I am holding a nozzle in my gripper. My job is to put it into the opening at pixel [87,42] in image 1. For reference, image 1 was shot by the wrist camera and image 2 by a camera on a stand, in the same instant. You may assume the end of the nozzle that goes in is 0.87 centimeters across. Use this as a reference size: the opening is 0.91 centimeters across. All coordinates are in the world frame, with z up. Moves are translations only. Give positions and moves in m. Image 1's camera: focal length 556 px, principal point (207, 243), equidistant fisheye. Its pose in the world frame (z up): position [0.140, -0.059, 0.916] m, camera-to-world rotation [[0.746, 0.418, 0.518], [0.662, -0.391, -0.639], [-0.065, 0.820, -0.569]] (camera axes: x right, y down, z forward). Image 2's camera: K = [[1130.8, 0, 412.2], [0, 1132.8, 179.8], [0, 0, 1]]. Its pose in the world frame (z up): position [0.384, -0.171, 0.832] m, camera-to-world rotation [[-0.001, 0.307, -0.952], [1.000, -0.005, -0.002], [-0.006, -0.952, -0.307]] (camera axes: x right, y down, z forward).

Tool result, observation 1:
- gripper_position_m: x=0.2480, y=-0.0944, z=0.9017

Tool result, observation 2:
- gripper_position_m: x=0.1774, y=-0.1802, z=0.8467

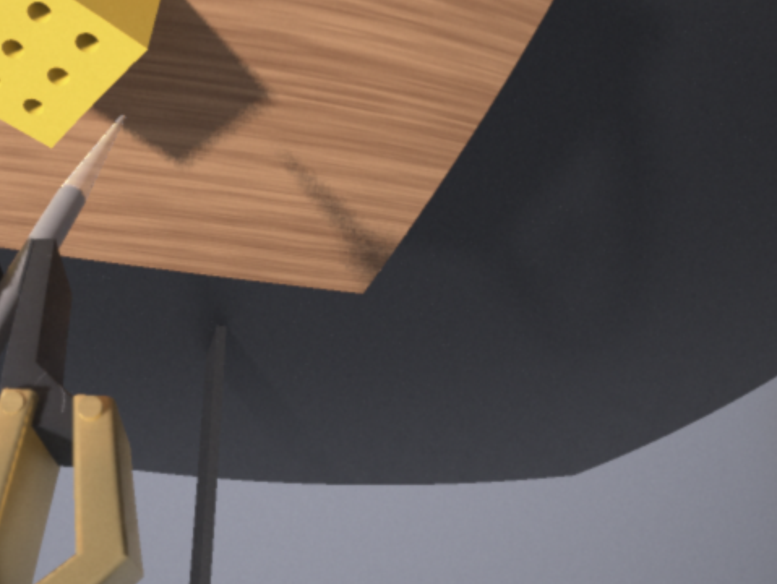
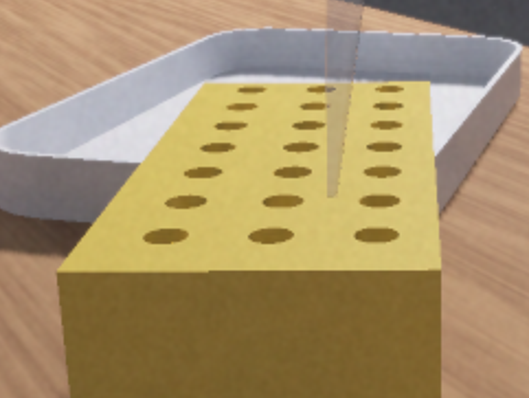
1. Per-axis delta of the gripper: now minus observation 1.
x=-0.0706, y=-0.0858, z=-0.0550
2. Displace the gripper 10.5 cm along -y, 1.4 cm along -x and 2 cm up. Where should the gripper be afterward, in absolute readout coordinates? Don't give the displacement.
x=0.1634, y=-0.2852, z=0.8667
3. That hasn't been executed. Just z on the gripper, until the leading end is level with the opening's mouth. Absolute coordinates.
x=0.1774, y=-0.1802, z=0.8303
